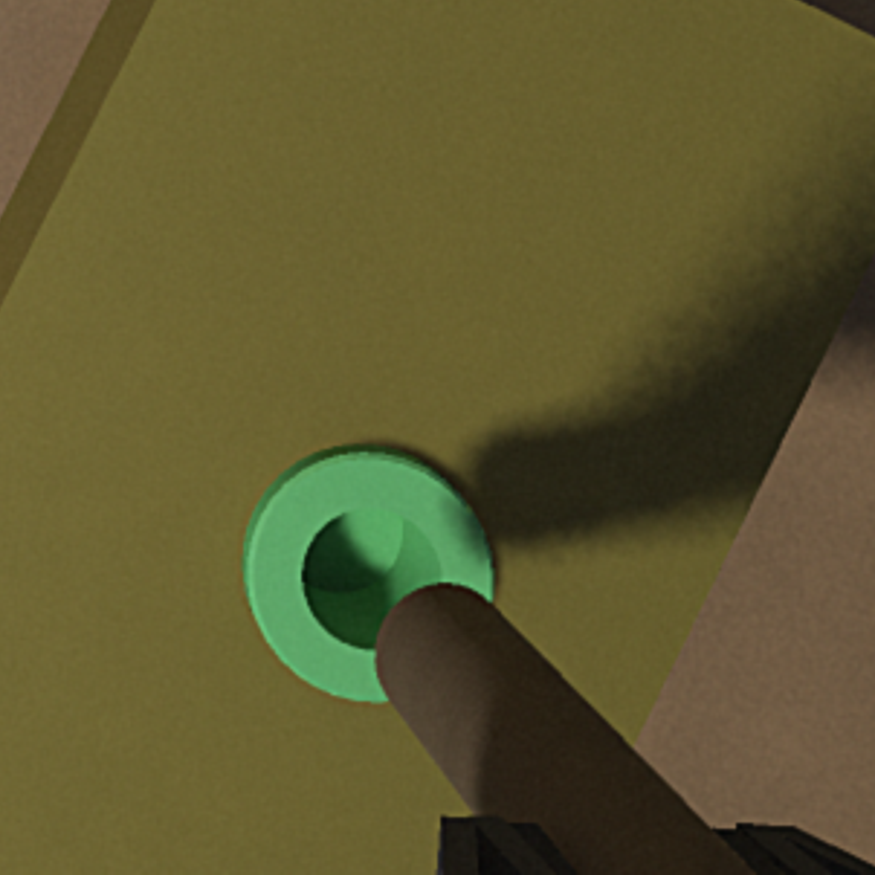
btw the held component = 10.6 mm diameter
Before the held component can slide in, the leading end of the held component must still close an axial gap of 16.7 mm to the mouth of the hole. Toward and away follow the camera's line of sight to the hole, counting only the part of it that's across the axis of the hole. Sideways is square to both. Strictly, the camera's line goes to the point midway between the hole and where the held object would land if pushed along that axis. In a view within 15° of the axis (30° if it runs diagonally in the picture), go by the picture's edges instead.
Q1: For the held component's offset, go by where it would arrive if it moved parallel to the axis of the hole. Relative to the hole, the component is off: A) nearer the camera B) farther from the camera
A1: A
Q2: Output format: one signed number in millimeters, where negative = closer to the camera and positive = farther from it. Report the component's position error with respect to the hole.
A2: -2.7
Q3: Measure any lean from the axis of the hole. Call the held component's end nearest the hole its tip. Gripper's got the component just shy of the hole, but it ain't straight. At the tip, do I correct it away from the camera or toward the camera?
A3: Away
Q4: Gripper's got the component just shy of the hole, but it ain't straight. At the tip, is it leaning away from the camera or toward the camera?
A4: Toward
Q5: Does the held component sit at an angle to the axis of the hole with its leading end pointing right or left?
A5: Left
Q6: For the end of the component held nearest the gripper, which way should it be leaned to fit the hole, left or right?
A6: left
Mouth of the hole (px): (371, 579)
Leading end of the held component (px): (442, 653)
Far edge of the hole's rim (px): (412, 639)
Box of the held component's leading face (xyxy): [374, 582, 509, 725]
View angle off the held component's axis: 40°
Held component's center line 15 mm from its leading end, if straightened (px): (535, 790)
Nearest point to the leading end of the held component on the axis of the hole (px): (447, 695)
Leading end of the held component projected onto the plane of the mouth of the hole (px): (367, 544)
